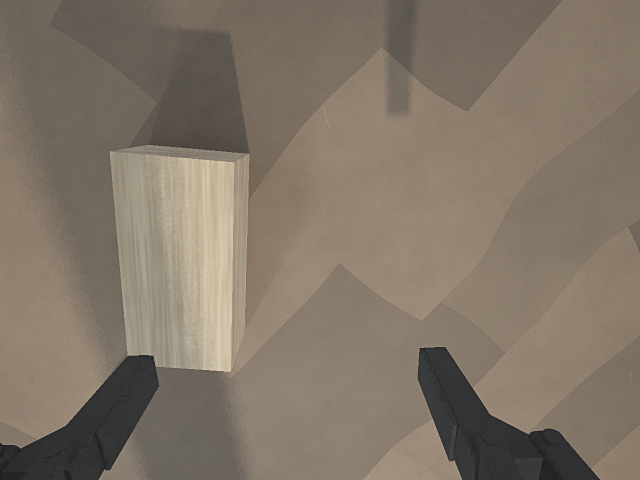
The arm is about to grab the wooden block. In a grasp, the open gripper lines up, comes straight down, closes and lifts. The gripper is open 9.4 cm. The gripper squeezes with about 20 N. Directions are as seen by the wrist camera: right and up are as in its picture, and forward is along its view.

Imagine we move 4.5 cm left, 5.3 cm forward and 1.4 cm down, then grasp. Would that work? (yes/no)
no
